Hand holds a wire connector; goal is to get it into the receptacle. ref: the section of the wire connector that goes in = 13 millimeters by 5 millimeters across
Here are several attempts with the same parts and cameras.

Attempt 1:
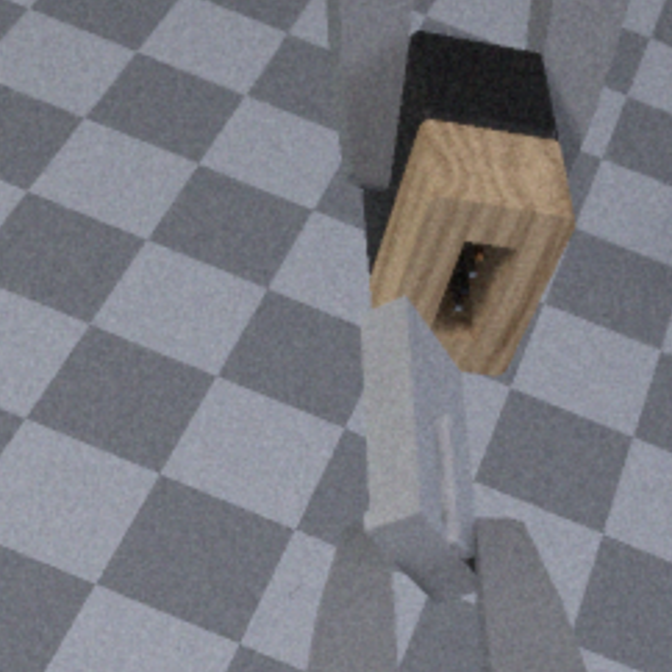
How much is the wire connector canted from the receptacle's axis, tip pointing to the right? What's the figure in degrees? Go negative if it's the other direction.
+1

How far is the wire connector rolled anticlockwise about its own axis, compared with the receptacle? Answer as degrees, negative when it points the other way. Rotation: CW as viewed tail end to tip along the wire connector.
+42

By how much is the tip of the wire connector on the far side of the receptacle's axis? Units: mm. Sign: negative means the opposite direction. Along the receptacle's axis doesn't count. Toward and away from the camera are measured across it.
-3.4

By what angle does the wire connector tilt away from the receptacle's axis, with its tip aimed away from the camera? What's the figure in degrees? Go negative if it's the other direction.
-1
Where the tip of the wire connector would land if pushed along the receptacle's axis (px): (406, 279)
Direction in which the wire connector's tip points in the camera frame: [-0.03, -0.87, 0.50]

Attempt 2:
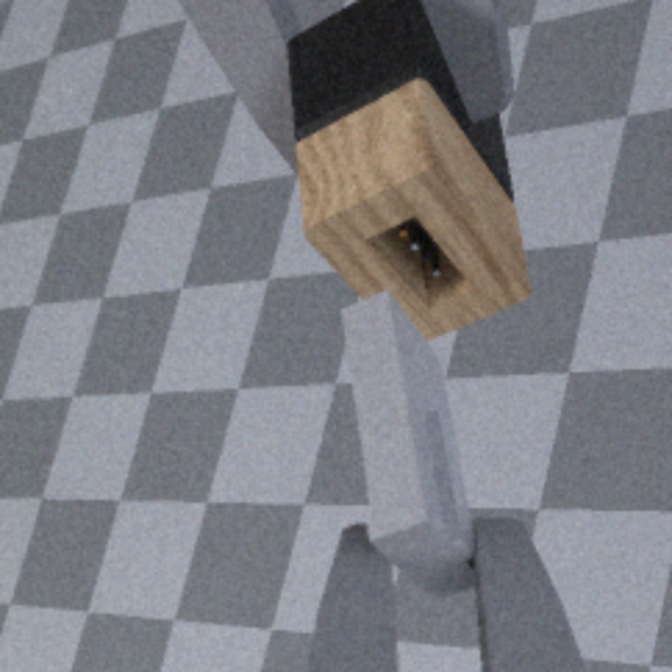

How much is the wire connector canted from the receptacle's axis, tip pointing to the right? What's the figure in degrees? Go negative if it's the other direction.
-2

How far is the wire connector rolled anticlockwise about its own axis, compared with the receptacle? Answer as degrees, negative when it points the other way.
-4

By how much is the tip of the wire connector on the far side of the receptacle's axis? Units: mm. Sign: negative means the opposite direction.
-2.2

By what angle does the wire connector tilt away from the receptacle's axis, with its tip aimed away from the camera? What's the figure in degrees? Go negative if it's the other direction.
0
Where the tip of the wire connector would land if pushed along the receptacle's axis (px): (382, 257)
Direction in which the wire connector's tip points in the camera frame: [-0.12, -0.90, 0.43]

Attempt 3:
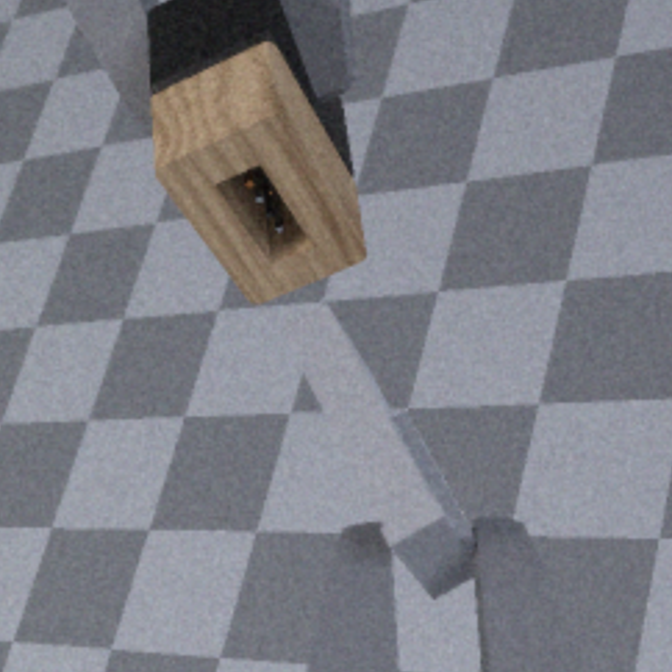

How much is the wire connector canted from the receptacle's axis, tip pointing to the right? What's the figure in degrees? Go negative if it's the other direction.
-17

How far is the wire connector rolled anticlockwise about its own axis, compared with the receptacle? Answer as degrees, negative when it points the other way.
-3

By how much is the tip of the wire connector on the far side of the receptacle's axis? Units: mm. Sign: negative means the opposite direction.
-4.5

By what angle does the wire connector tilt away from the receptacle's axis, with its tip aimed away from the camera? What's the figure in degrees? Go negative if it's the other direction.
-4
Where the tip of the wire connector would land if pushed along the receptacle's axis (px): (303, 180)
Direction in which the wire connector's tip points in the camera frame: [-0.39, -0.82, 0.41]

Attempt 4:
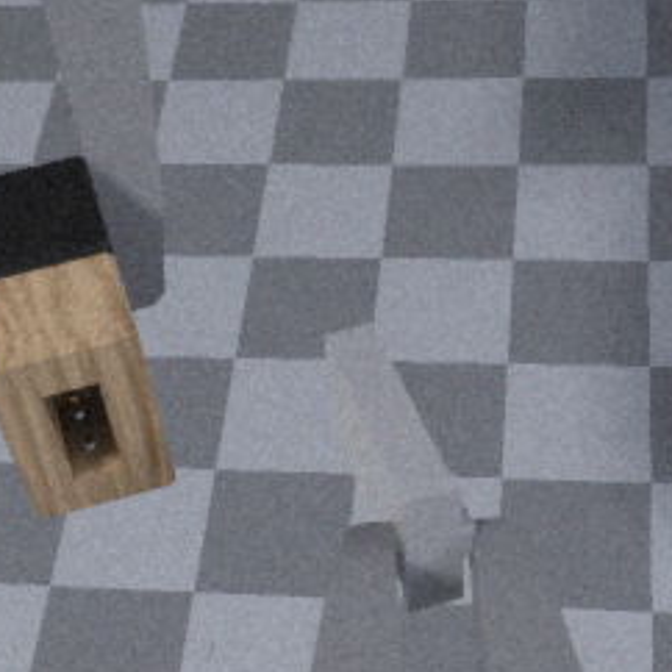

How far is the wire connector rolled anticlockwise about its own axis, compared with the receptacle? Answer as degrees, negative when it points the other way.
-1

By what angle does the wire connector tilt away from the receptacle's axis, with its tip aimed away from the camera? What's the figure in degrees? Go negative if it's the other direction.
+10
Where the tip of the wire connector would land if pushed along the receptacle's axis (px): (347, 369)
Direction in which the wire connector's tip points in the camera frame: [-0.28, -0.72, 0.63]
